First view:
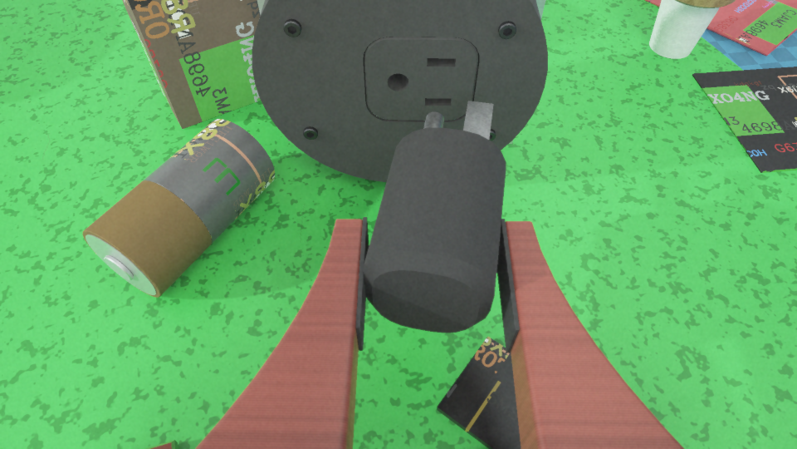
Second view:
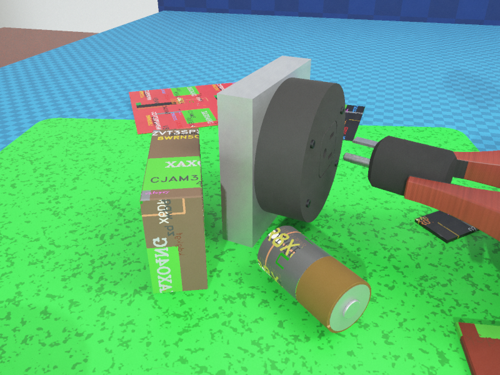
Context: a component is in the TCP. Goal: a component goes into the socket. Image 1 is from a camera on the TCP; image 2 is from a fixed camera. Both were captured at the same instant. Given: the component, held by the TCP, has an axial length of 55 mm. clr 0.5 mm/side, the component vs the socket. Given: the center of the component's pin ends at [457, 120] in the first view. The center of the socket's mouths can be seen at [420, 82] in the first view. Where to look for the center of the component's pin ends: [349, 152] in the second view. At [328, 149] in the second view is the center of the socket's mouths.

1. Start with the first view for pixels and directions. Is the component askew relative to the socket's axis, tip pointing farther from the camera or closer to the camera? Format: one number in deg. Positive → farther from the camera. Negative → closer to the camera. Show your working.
If it were straight, the component would be seen about 42° from end-on
It's seen about 41° from end-on
Its rear end leans 42 - 41 = 1° closer to the camera, so its tip points farther from the camera
Final answer: 1

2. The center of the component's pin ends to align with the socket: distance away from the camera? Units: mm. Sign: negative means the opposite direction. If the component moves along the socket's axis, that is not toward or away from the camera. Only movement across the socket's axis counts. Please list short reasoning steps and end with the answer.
The first view: tip at [457, 120], socket at [420, 82]
The second view: tip at [349, 152], socket at [328, 149]
Let g be the gap along the axis, d the offset away from the first view's camera, and s the offset to the right in the first view
s ≈ 9.3 mm
In the first view it looks 9.7 mm out along the axis: 0.61 g + 0.79 d - 0.04 s = 9.7
In the second view it looks 12.0 mm out along the axis: 0.97 g + 0.12 d + 0.2 s = 12.0
Solving: g = 9.8 mm, d = 5.2 mm
Final answer: -5.2

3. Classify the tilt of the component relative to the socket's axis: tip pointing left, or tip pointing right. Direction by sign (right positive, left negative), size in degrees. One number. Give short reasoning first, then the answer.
Tip at [457, 120]
50 mm back along its center line: [428, 283]
If it were straight, that would be at [471, 287]
The difference has a component of 42.4 px left
At about 4.95 px/mm, that's 42.4 / 4.95 = 8.6 mm
Its rear end leans asin(8.6 / 50) = 10° that way, so its tip points right
Final answer: 10

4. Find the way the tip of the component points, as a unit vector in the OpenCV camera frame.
[0.19, -0.78, 0.60]

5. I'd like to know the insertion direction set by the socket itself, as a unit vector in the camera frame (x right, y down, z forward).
[0.01, -0.79, 0.61]

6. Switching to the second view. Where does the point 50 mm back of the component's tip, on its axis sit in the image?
[438, 177]

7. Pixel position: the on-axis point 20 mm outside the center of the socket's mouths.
[363, 156]

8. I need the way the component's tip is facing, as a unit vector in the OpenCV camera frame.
[-0.81, -0.29, 0.51]

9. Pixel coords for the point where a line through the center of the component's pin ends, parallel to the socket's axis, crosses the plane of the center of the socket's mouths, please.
[332, 149]

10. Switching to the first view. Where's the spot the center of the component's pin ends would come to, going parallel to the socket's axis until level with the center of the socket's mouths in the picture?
[455, 96]

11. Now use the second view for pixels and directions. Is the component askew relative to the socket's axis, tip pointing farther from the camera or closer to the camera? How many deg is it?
Farther, 9°
